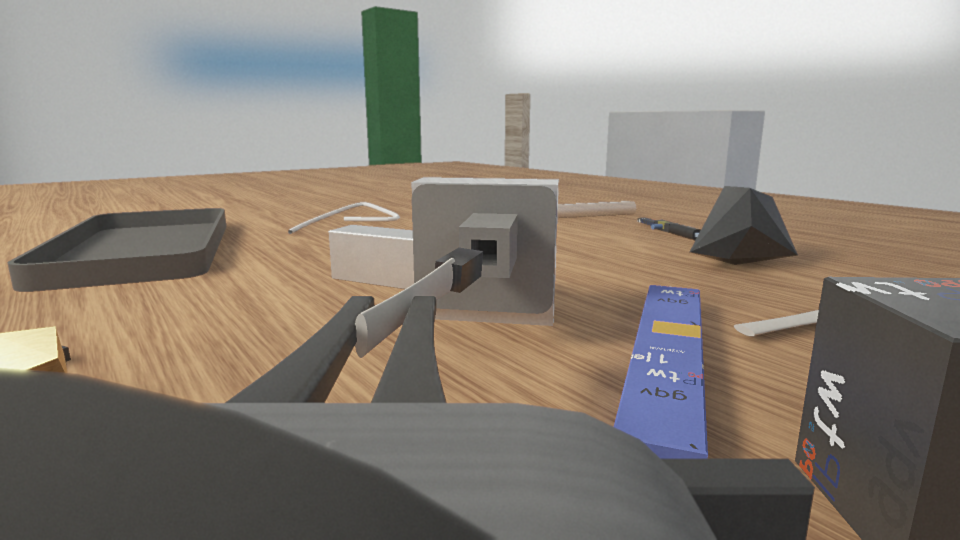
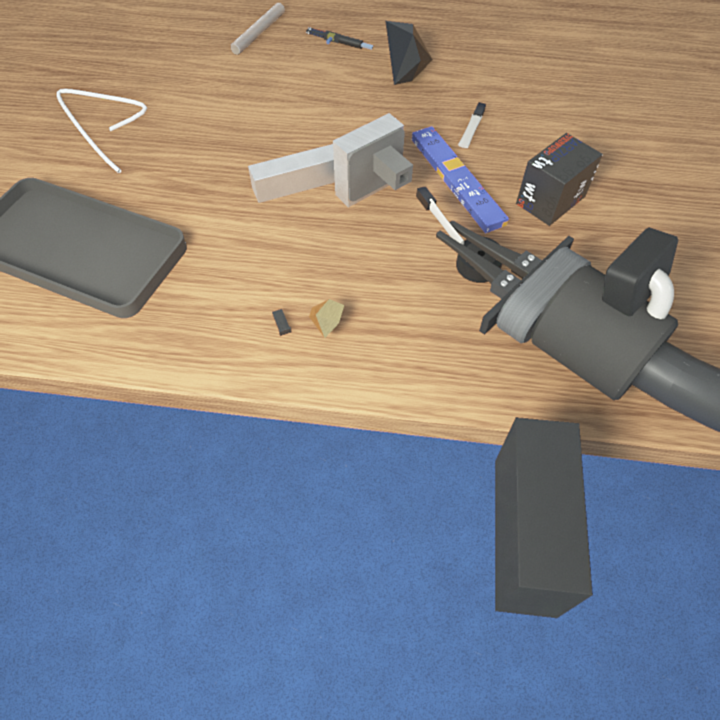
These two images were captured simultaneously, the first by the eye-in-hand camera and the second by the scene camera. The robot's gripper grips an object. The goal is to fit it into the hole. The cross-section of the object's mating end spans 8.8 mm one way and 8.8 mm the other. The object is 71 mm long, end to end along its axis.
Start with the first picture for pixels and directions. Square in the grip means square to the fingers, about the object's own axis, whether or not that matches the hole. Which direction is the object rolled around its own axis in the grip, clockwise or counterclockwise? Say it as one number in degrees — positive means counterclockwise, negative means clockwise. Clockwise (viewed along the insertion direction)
-4
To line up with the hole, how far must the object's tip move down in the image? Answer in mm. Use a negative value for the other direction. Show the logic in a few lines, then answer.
Leading end at (471, 260), hole at (484, 252)
Gap along the axis ≈ 23.2 mm
Pushed straight in, it lands at (482, 245)
Its miss has a component of 6.7 px up in the image
Scale that way ≈ 2.55 px/mm
Offset = 6.7 / 2.55 = 2.6 mm
Answer: 2.6
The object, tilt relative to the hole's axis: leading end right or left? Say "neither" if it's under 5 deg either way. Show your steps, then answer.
Leading end at (471, 260)
50 mm back along its center line: (404, 306)
If it were straight, that would be at (438, 308)
The difference has a component of 35.6 px left
At about 3.78 px/mm, that's 35.6 / 3.78 = 9.4 mm
Its tail end leans asin(9.4 / 50) = 11° that way, so its leading end points right
Answer: right
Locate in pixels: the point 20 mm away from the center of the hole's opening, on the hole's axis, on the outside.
(475, 265)
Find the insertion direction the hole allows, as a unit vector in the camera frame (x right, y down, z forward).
[0.16, -0.24, 0.96]
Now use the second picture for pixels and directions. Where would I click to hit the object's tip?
(420, 190)
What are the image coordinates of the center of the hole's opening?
(404, 177)
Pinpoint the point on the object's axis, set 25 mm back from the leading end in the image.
(434, 208)
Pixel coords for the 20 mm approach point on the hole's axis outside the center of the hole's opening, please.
(418, 190)
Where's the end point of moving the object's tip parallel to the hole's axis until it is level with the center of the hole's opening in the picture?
(403, 175)
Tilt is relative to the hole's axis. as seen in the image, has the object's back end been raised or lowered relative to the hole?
it's been lowered.
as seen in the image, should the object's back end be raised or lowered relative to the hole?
it should be raised.
